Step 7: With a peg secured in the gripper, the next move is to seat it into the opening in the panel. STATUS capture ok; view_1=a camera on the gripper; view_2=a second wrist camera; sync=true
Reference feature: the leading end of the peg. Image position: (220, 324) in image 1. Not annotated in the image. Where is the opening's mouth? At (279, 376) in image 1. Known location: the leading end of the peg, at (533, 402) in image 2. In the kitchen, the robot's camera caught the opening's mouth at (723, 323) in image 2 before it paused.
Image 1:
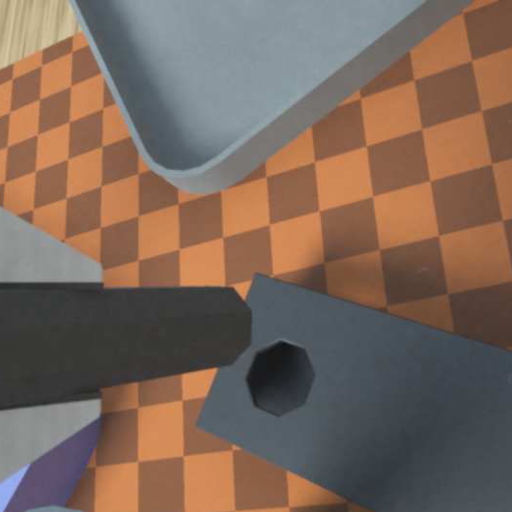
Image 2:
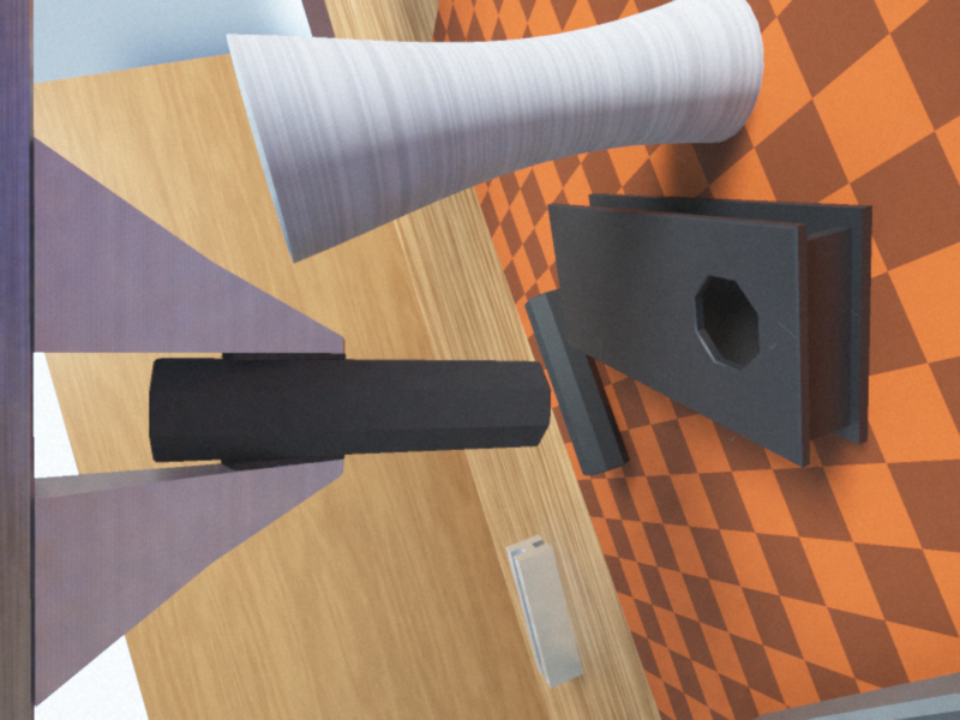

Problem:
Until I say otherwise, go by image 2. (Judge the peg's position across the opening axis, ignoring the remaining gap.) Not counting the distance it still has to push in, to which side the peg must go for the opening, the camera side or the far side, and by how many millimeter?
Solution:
To the camera side, 6.8 mm.
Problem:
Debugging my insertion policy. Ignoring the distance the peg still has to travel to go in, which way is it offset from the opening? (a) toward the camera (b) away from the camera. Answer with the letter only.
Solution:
b
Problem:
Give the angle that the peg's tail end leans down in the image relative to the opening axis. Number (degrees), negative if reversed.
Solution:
-16
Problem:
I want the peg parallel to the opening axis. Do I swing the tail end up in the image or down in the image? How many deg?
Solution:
16 degrees down
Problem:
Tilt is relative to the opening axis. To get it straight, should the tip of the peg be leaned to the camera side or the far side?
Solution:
Lean it 7° to the camera side.
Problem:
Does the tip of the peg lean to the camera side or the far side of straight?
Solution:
It leans to the far side, by 7°.
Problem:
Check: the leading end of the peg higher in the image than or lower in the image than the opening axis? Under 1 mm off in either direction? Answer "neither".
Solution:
Lower
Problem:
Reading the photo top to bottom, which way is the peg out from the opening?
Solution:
Toward the bottom
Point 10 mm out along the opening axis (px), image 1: (262, 370)
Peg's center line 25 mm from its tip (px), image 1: (138, 332)
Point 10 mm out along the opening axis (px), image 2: (682, 336)
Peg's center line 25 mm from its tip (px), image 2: (409, 404)
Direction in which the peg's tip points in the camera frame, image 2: [0.94, 0.01, 0.34]
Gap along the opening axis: 42.0 mm
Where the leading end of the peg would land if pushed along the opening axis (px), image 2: (710, 344)
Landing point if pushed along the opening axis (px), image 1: (302, 362)
